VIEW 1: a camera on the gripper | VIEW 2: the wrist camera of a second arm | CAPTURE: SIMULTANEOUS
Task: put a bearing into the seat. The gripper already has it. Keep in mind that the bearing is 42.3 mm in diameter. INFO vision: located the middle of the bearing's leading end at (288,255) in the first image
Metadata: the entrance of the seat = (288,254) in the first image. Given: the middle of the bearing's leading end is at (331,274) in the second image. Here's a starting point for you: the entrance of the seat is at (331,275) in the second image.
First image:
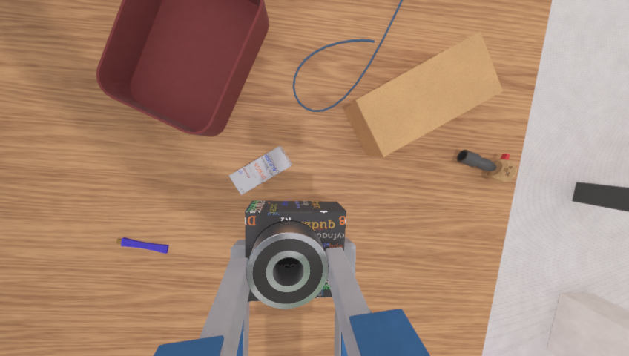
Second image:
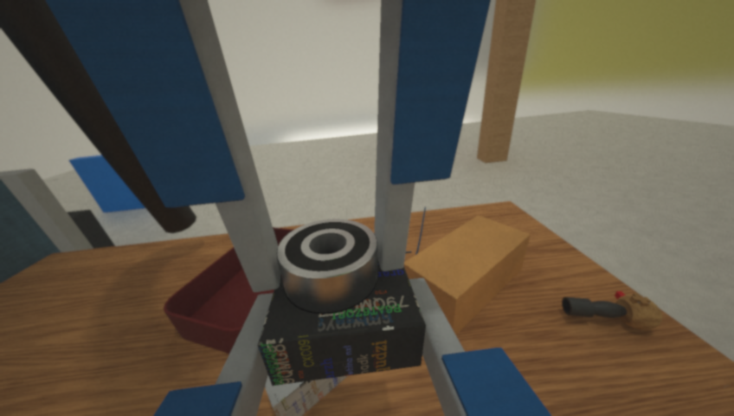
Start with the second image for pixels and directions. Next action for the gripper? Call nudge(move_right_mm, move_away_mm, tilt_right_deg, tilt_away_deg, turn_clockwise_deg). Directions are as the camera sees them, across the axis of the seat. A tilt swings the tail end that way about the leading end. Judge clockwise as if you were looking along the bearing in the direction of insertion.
nudge(-0.2, 0.1, 0, 0, 0)
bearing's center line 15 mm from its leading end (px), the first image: (288,269)
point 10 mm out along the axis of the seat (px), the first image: (288,263)
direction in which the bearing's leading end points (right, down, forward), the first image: [-0.13, -0.13, 0.98]
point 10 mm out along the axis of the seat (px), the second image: (329,258)
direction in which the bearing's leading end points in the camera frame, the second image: [0.03, 0.89, 0.45]
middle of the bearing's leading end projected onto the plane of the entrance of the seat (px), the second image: (332,275)
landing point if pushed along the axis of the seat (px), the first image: (288,254)
